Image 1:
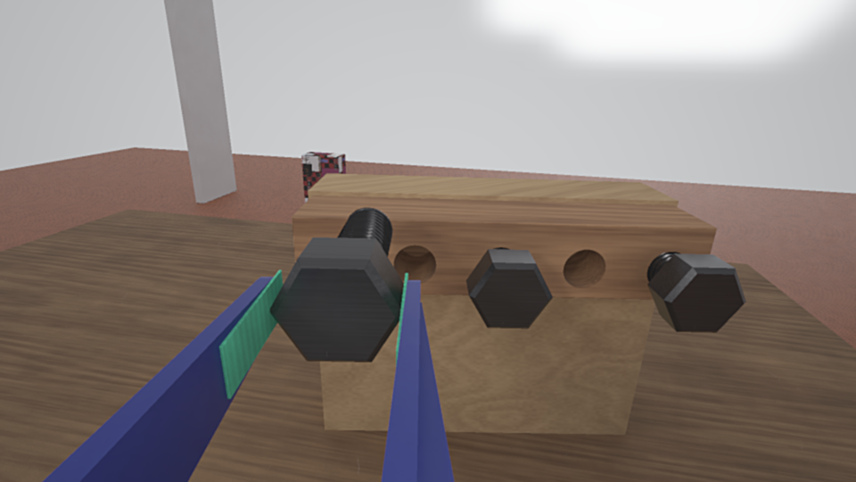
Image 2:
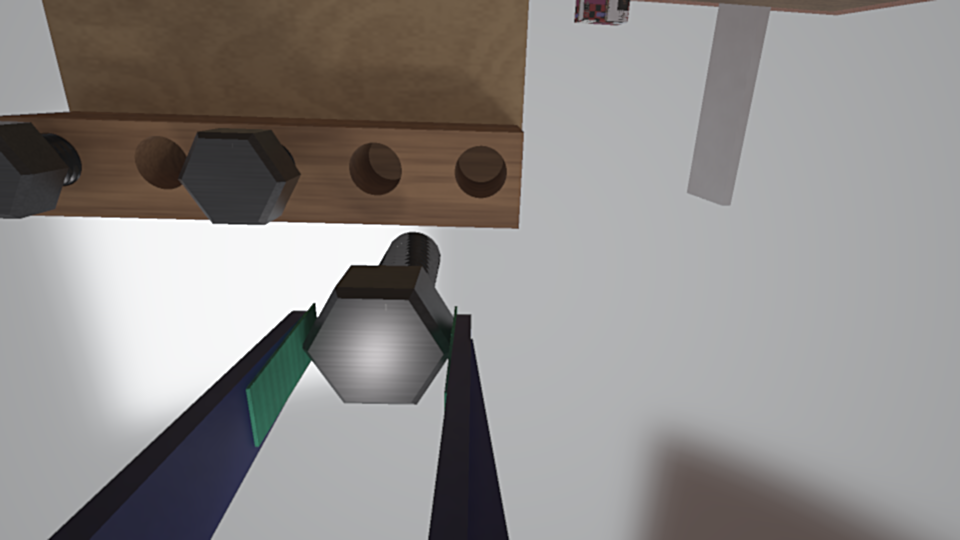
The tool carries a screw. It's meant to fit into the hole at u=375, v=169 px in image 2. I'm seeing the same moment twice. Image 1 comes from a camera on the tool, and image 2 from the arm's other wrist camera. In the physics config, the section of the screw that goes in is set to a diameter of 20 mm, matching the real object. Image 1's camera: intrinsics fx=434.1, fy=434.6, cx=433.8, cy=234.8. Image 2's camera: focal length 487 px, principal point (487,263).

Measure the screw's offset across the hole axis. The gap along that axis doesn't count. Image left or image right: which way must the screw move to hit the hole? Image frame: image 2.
Image left
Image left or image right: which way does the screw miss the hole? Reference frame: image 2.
Image right
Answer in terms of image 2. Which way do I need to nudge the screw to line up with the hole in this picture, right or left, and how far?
Left, 17.4 mm
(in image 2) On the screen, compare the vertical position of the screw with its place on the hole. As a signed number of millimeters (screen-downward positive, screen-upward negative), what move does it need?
-27.5 mm
